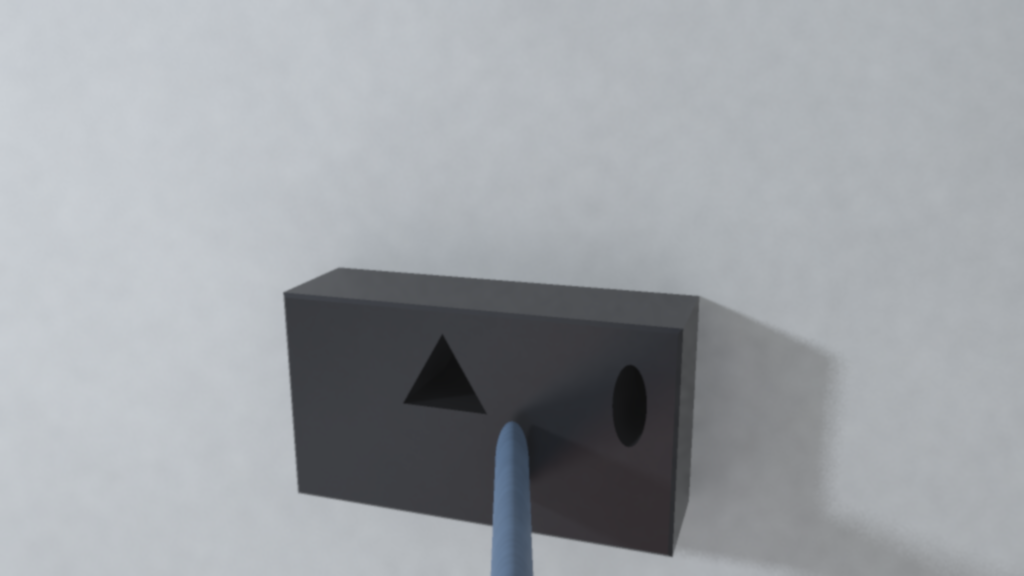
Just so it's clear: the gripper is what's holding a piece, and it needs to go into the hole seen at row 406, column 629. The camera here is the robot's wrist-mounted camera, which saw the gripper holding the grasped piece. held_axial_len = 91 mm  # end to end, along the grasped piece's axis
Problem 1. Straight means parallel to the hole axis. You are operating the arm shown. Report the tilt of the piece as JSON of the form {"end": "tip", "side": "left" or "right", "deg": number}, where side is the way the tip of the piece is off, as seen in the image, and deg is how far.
{"end": "tip", "side": "left", "deg": 19}
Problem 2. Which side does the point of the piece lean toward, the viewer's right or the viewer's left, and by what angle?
The viewer's left, 19°
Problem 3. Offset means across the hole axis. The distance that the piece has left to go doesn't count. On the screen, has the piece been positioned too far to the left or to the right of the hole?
It has been positioned too far to the left.
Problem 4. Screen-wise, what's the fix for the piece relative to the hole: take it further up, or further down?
Take it further up on the screen.
